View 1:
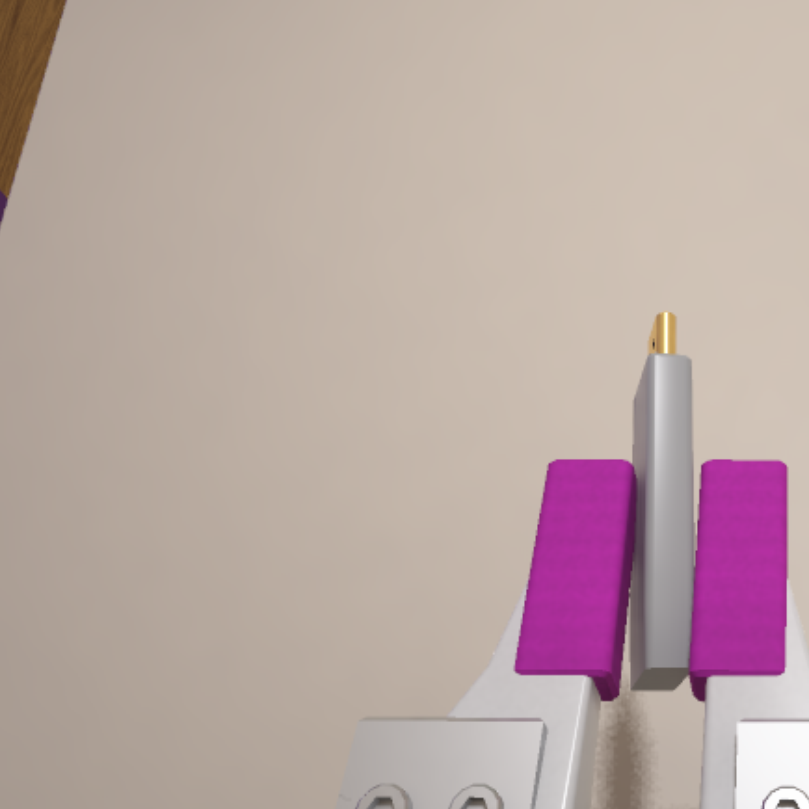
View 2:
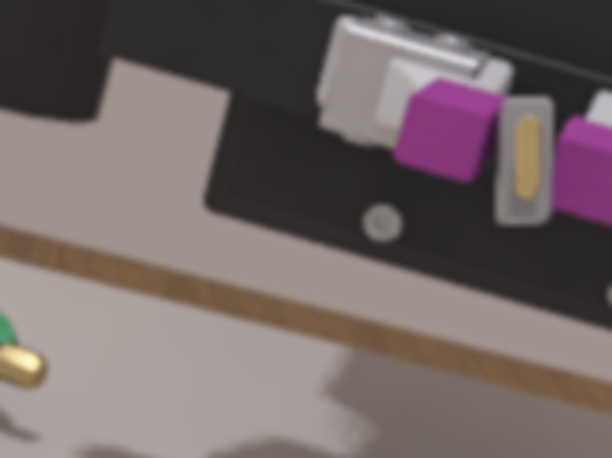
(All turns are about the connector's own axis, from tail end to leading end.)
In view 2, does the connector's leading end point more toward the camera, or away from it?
Toward
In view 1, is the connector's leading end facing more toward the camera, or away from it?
Away
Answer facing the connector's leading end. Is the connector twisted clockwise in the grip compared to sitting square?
No
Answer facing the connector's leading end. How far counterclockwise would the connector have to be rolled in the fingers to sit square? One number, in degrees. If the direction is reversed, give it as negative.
-15
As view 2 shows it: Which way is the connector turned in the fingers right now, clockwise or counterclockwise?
Counterclockwise
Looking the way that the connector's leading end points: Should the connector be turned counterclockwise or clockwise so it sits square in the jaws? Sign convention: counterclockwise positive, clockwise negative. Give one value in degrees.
15
